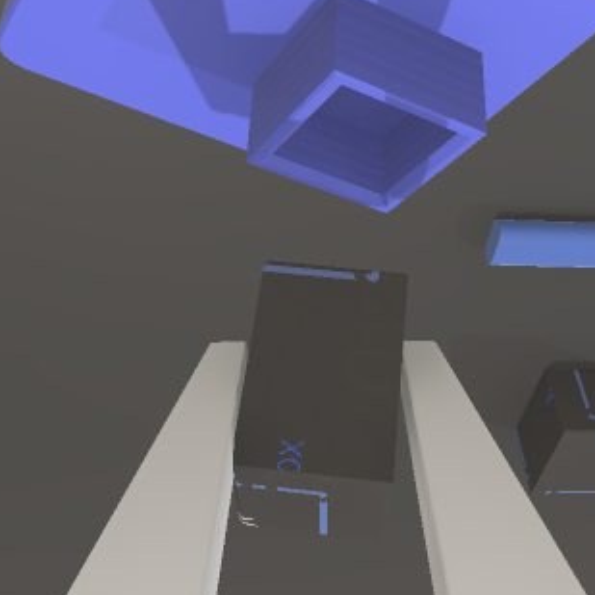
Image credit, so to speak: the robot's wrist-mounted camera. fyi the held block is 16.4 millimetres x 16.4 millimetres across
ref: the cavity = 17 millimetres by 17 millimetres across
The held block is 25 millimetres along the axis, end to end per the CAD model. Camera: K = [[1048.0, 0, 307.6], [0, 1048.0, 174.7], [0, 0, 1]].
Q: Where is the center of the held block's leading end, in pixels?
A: (335, 301)
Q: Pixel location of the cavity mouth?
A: (363, 150)
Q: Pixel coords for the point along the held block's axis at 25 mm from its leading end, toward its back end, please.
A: (311, 506)
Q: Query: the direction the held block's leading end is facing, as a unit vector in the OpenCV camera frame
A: [0.12, -0.79, 0.60]
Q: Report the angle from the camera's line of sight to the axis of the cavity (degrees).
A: 54°
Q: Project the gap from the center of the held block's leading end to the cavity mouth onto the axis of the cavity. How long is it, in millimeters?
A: 19 mm
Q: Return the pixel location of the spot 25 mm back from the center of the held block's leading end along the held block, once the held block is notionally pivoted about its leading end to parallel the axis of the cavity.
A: (328, 511)
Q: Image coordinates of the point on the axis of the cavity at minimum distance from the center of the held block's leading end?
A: (360, 281)
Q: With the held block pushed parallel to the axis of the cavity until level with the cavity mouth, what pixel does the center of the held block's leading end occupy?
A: (340, 173)
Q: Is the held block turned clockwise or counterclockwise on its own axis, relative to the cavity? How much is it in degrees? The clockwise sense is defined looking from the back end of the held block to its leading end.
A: Counterclockwise, 31°
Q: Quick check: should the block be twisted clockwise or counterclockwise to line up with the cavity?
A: clockwise
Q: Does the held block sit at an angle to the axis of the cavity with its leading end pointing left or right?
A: Right
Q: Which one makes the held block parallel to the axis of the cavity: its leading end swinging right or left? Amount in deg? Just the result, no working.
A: Left, 4°
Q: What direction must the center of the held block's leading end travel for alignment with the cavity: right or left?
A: Right
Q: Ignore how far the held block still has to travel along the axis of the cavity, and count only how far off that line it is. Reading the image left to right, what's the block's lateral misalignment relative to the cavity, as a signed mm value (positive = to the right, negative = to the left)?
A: -3 mm
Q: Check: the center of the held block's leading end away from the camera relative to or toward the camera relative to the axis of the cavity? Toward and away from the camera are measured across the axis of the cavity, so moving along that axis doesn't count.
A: Away
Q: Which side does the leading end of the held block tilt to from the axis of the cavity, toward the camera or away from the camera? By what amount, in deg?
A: Away, 3°
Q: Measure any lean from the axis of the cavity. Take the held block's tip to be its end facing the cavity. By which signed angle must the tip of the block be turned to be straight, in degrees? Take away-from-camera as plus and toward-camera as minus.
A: -3°
